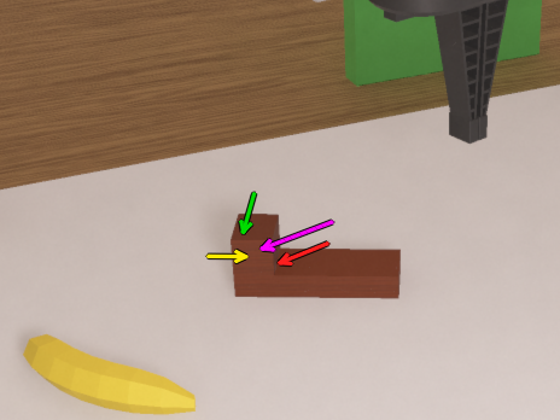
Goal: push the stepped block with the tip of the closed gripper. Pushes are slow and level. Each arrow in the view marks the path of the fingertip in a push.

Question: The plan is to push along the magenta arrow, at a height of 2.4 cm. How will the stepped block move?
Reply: It slides, and turns counterclockwise by about 25° (seen from above).
